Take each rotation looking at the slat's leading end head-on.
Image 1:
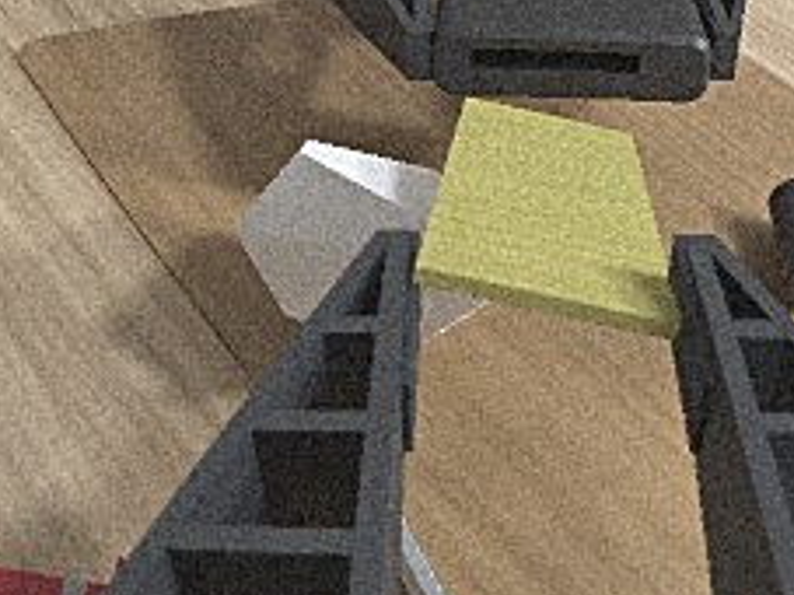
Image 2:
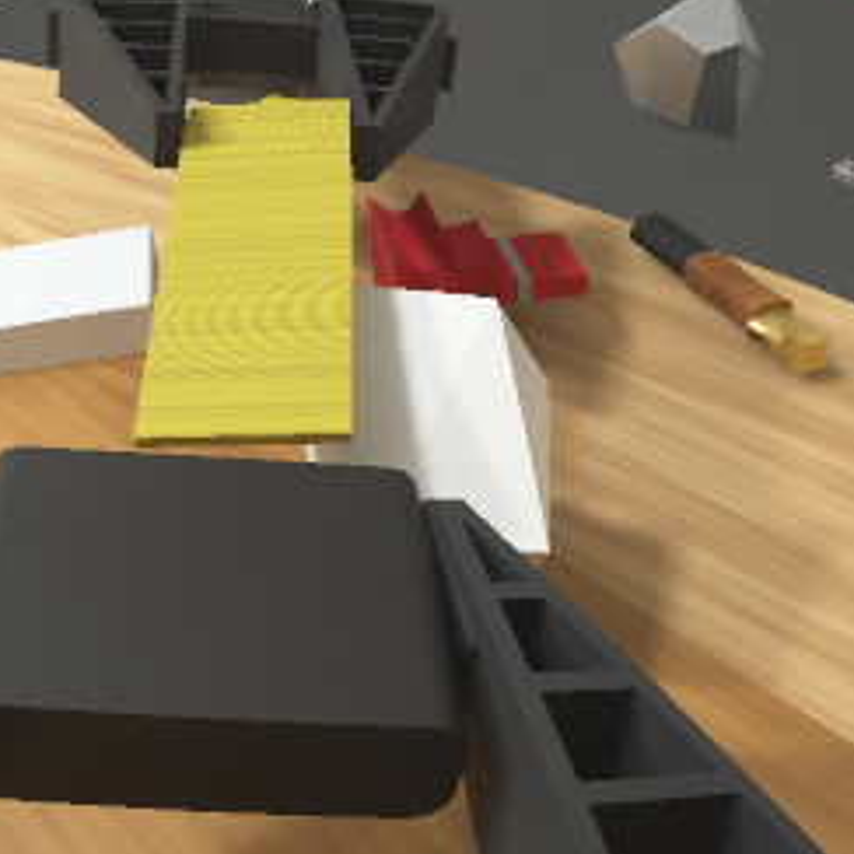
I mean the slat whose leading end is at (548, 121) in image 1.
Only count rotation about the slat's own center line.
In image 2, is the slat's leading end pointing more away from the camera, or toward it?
toward

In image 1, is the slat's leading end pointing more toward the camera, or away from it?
away

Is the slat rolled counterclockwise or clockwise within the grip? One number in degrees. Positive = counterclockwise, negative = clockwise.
11
